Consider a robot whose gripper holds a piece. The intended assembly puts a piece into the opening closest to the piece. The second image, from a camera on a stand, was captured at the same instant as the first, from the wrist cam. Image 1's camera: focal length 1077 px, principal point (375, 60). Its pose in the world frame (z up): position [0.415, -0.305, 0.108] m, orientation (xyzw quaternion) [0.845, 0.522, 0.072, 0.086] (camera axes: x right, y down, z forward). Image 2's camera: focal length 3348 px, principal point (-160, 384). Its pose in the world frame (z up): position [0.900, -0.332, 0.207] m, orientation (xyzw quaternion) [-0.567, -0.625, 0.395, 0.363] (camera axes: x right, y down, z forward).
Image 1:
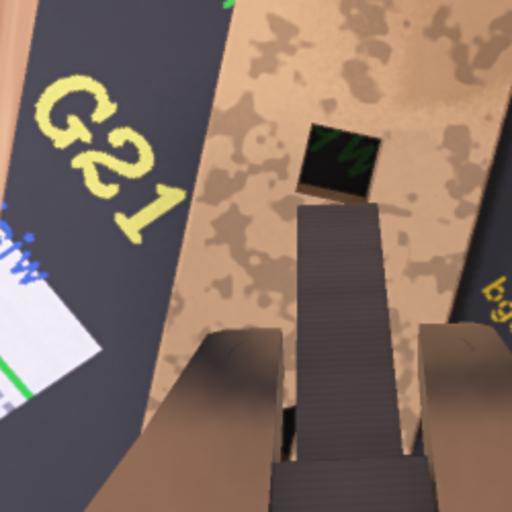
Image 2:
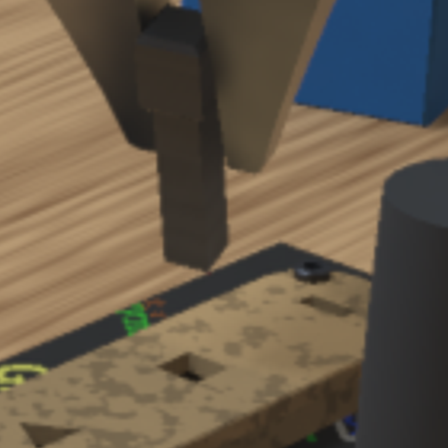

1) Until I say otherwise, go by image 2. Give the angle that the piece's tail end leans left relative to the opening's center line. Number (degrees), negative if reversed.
5.5

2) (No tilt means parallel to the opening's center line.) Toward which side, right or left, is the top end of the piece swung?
left

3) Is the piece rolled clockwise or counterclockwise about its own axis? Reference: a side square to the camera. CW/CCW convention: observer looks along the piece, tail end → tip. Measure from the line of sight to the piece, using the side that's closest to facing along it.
clockwise

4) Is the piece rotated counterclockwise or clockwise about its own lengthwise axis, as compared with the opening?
counterclockwise

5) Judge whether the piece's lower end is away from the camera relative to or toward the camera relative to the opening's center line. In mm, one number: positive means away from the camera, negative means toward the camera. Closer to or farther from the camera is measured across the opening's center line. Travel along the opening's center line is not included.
-0.2

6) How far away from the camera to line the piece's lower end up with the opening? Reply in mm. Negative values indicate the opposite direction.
0.2

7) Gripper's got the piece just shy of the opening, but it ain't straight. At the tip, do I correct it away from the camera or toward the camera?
Toward

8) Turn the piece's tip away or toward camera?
toward
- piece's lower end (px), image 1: (338, 234)
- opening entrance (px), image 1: (339, 165)
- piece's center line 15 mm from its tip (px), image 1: (343, 358)
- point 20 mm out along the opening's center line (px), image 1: (339, 238)
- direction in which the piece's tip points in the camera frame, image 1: [-0.06, -0.50, 0.87]
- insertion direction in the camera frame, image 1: [-0.03, -0.22, 0.97]
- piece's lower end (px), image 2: (196, 253)
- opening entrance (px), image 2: (192, 367)
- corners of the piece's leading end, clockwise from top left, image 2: (185, 234), (229, 245), (208, 273), (164, 262)
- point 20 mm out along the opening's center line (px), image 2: (199, 242)
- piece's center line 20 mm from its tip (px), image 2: (189, 143)
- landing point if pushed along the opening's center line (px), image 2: (190, 368)
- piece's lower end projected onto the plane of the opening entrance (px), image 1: (338, 169)

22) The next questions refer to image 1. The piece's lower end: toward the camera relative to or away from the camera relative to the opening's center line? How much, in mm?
0.3 mm away
